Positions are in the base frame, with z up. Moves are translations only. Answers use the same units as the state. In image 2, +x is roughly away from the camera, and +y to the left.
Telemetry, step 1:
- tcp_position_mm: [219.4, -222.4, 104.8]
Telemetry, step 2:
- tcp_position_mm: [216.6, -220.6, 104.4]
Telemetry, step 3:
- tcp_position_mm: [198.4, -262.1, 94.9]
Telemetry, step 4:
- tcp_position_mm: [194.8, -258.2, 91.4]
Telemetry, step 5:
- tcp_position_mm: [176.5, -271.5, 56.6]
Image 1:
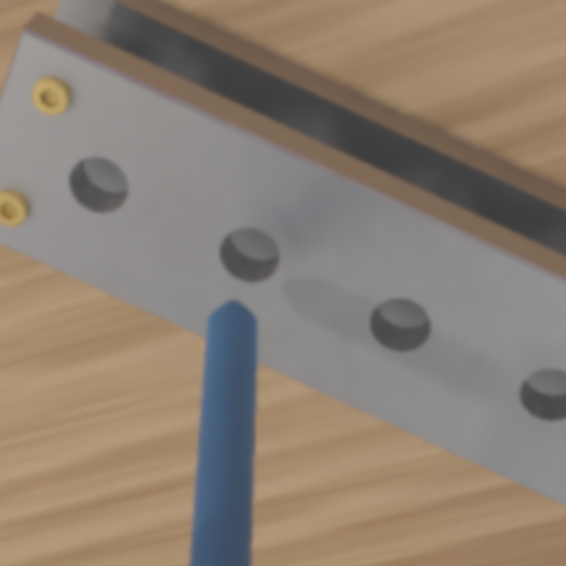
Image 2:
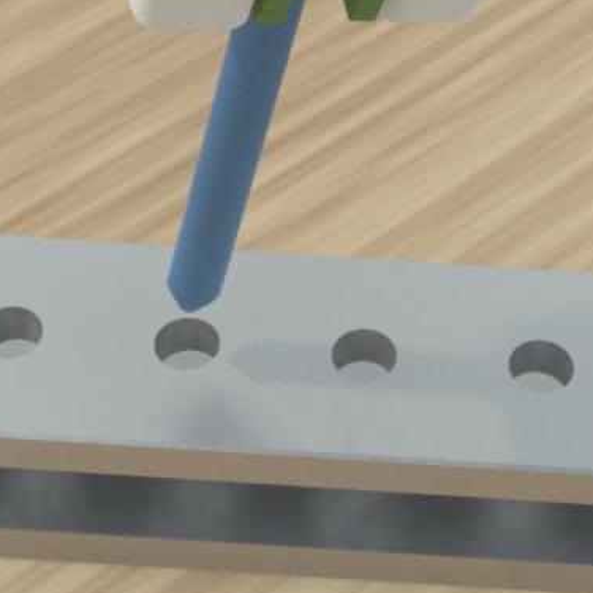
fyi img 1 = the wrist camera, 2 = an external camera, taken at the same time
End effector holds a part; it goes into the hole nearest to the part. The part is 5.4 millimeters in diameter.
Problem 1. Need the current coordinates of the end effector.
[176.5, -271.5, 56.6]

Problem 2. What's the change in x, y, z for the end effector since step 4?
[-18.3, -13.3, -34.8]

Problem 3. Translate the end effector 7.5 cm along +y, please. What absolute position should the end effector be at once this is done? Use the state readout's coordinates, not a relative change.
[176.5, -196.5, 56.6]
